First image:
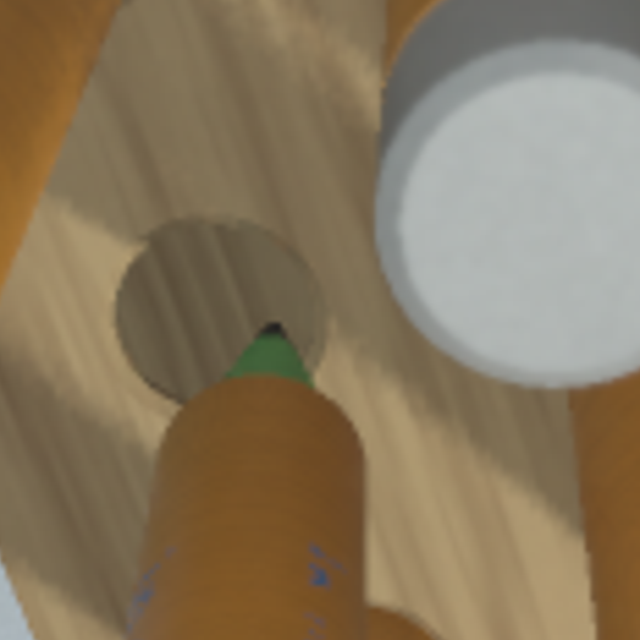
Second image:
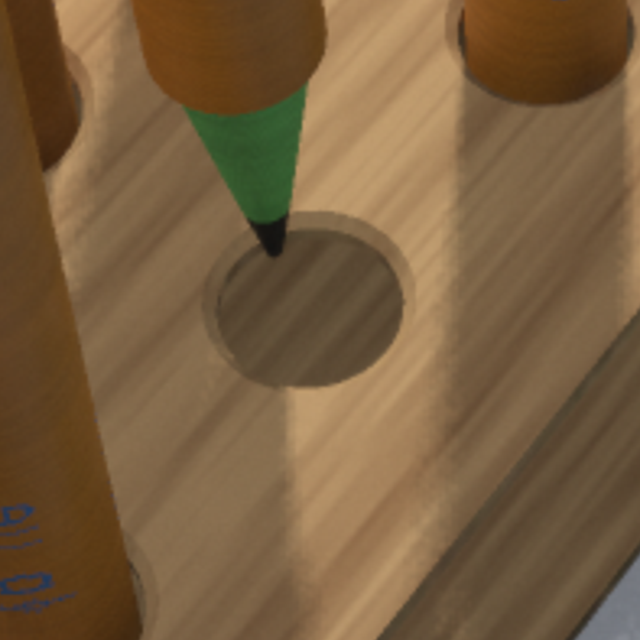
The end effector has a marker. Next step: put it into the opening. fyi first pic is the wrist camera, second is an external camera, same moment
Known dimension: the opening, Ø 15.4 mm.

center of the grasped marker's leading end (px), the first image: (273, 330)
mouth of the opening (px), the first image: (213, 323)
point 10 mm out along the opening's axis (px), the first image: (203, 370)
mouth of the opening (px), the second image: (309, 300)
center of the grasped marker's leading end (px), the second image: (274, 250)
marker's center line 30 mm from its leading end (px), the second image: (234, 33)
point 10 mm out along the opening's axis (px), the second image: (301, 233)
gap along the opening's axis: 2 mm
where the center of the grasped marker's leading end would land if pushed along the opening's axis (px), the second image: (276, 261)
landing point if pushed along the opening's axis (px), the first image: (274, 322)
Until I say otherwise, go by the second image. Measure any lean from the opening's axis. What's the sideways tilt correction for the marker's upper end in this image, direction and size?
Right, 2°
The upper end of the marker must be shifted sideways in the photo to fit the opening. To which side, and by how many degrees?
Right, 2°
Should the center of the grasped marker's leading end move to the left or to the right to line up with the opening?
right
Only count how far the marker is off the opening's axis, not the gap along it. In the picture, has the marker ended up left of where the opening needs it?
Yes
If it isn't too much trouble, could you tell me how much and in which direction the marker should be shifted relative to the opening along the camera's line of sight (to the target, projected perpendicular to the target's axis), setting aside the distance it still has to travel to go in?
4 mm toward the camera
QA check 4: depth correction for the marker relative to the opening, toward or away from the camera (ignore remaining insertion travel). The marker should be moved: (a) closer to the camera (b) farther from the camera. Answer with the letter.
a
